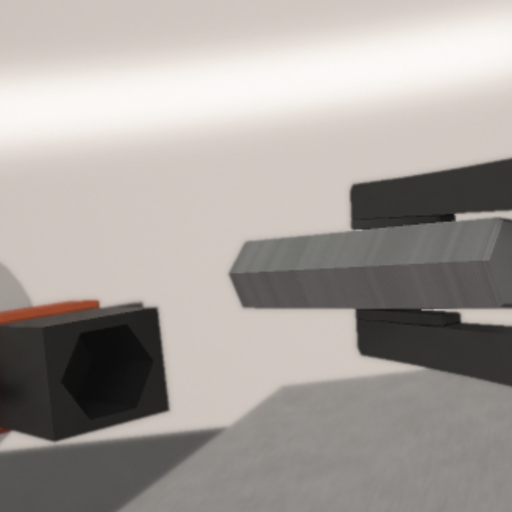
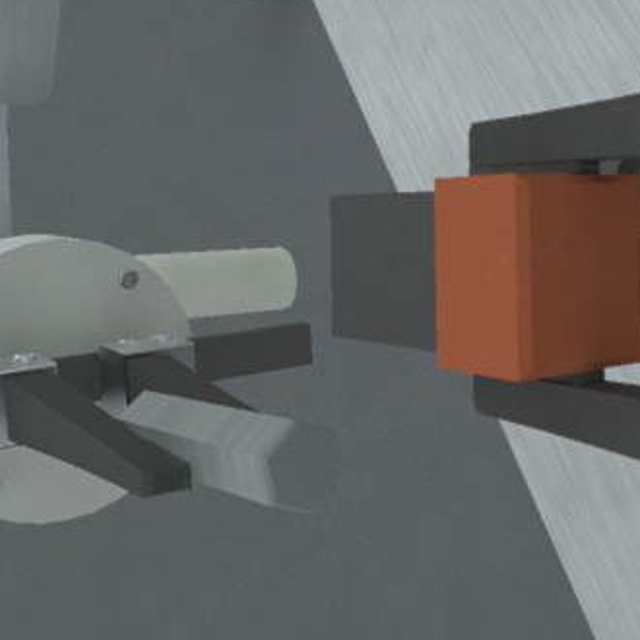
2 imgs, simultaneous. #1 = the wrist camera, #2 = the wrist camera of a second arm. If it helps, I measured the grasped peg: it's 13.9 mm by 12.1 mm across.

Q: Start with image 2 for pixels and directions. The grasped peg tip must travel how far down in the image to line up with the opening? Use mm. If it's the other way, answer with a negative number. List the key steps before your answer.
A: Tip at (304, 468), opening at (382, 262)
Gap along the axis ≈ 3.3 mm
Pushed straight in, it lands at (317, 472)
Its miss has a component of 218.2 px down in the image
Scale that way ≈ 7.11 px/mm
Offset = 218.2 / 7.11 = 30.7 mm
So: -30.7
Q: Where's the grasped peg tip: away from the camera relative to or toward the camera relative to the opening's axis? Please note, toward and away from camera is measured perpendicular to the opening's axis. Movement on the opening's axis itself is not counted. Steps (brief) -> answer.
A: Image 2: tip at (304, 468), opening at (382, 262)
Image 1: tip at (257, 275), opening at (109, 371)
Let g be the gap along the axis, d the offset away from image 2's camera, and s the offset downward in image 2
s ≈ 30.7 mm
In image 2 it looks 9.4 mm out along the axis: 0.57 g - 0.81 d + 0.14 s = 9.4
In image 1 it looks 23.1 mm out along the axis: 0.43 g + 0.48 d + 0.77 s = 23.1
Solving: g = 3.2 mm, d = -4.0 mm
So: toward
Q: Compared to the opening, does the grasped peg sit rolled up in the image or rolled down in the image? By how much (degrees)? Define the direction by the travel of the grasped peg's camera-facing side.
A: down, 10°
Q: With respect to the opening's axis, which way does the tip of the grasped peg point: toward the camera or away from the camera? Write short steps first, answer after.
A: Tip at (304, 468)
50 mm back along its center line: (166, 430)
If it were straight, that would be at (161, 417)
The difference has a component of 7.5 px away from the camera
At about 5.15 px/mm, that's 7.5 / 5.15 = 1.5 mm
Its tail end leans asin(1.5 / 50) = 2° that way, so its tip points toward the camera
So: toward
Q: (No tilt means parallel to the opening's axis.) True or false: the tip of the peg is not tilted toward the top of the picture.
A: False
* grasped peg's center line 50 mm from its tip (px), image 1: (474, 265)
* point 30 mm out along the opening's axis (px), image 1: (206, 380)
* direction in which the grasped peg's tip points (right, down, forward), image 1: [-0.70, 0.11, 0.70]
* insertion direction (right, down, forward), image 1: [-0.66, 0.12, 0.74]
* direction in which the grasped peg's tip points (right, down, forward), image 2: [0.60, -0.09, -0.80]
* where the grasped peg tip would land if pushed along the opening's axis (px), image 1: (247, 276)
